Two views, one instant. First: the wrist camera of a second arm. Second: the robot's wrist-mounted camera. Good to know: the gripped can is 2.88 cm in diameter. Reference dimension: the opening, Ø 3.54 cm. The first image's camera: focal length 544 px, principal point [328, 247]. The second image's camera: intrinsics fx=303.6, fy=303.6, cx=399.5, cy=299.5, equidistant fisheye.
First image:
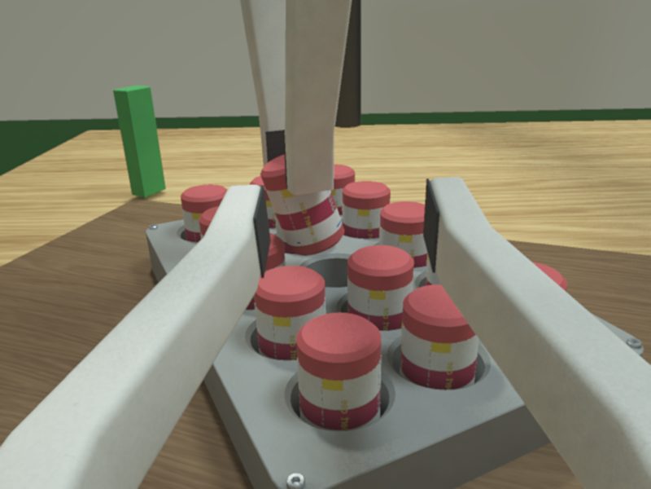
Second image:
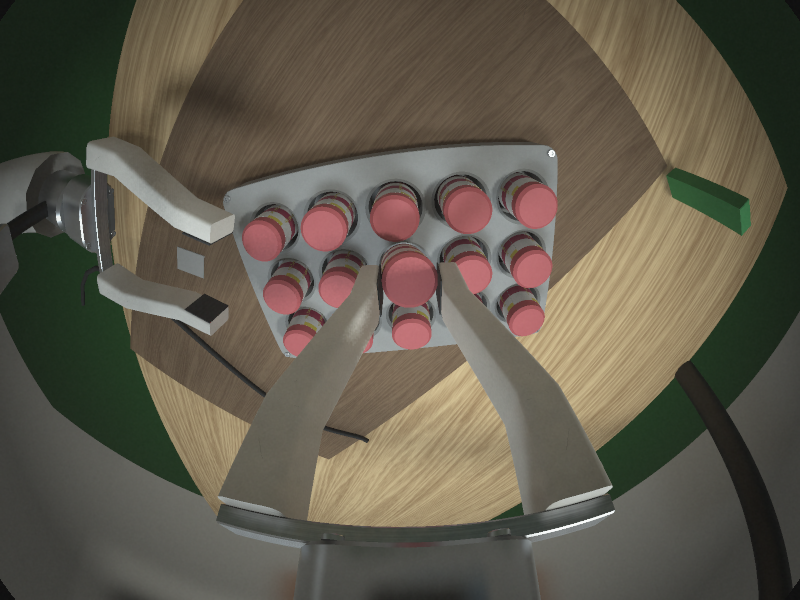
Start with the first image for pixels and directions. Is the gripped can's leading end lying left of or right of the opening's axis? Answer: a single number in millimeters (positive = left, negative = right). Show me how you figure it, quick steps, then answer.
Leading end at [317, 242], opening at [336, 269]
Gap along the axis ≈ 16.8 mm
Pushed straight in, it lands at [318, 272]
Its miss has a component of 17.1 px left
Scale that way ≈ 1.94 px/mm
Offset = 17.1 / 1.94 = 8.8 mm
Final answer: 8.8
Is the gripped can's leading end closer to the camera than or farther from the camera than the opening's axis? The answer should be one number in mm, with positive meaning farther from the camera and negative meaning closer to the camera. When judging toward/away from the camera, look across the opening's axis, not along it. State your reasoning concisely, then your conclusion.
The first image: leading end at [317, 242], opening at [336, 269]
The second image: leading end at [403, 265], opening at [404, 266]
Let g be the gap along the axis, d the offset away from the first image's camera, and s the offset to the right in the first image
s ≈ -8.8 mm
In the first image it looks 13.4 mm out along the axis: 0.89 g + 0.45 d + 0.01 s = 13.4
In the second image it looks -0.5 mm across the axis (right is positive): 0.95 d - 0.32 s = -0.5
Solving: g = 16.9 mm, d = -3.5 mm
Final answer: -3.5
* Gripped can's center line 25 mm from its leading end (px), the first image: [301, 197]
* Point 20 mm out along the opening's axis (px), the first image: [335, 233]
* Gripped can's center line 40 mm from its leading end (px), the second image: [409, 279]
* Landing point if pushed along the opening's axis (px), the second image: [403, 254]
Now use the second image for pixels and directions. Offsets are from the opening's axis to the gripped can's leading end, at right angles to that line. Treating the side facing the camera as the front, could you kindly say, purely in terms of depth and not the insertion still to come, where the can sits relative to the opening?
In front of it
